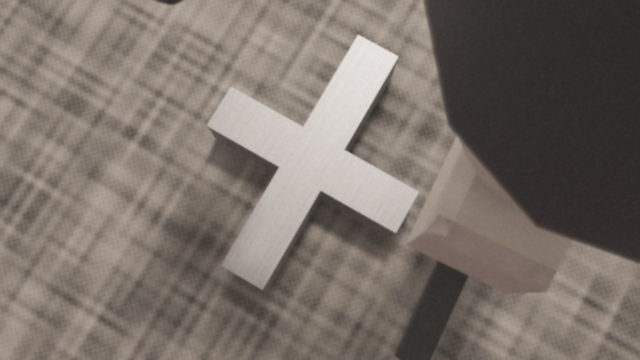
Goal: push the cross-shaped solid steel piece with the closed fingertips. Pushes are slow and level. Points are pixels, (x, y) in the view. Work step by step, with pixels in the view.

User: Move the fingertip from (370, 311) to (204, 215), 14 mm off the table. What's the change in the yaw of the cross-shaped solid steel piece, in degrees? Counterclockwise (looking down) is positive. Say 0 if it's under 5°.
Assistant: Center of mass: (312, 164)
Looking along the push, its line passes 38 mm left of the center of mass.
Pushing on the left turns it clockwise.
Answer: -40
